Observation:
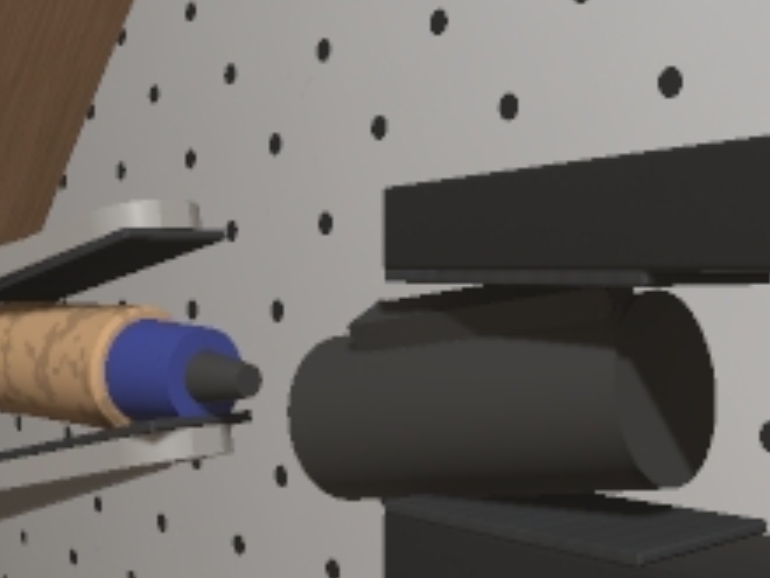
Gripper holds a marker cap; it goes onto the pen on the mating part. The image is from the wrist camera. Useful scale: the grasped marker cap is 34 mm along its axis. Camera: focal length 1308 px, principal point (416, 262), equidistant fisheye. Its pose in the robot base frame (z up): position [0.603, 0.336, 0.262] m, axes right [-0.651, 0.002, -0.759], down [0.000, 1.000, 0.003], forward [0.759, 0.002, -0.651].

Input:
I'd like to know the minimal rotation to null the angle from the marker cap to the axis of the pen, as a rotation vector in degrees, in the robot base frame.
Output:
[1, 0, -8]
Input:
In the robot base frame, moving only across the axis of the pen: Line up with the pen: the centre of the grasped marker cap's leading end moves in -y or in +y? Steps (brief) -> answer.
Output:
Move down in the image ≈ -2.4 mm, along [-0.02, 0.99, 0.15]
Move away from the camera ≈ -6.0 mm, along [0.14, 0.15, -0.98]
y: -2.4 × 0.99 + -6.0 × 0.15 = -3.3 mm
Answer: -y
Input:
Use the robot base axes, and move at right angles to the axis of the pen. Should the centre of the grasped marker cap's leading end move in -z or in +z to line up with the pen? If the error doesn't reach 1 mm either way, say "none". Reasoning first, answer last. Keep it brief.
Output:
Move down in the image ≈ -2.4 mm, along [-0.02, 0.99, 0.15]
Move away from the camera ≈ -6.0 mm, along [0.14, 0.15, -0.98]
z: -2.4 × 0.15 + -6.0 × -0.98 = 5.5 mm
Answer: +z
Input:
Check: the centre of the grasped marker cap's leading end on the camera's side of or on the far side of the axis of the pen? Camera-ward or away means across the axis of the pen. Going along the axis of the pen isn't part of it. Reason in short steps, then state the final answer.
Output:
Leading end at (345, 418), pen at (249, 381)
Gap along the axis ≈ 6.9 mm
Pushed straight on, it lands at (293, 412)
Its miss has a component of 47.7 px away from the camera
Scale that way ≈ 7.99 px/mm
Offset = 47.7 / 7.99 = 6.0 mm
Answer: far side
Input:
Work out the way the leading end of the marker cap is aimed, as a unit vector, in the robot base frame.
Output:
[0.98, 0.14, 0.14]
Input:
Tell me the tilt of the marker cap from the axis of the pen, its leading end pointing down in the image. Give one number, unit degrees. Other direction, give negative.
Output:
8
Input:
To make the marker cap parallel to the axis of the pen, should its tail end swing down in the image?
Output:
yes
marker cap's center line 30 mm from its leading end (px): (628, 392)
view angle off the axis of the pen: 41°
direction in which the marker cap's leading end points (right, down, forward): [-0.75, 0.14, 0.65]
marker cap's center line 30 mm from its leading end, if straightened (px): (630, 448)
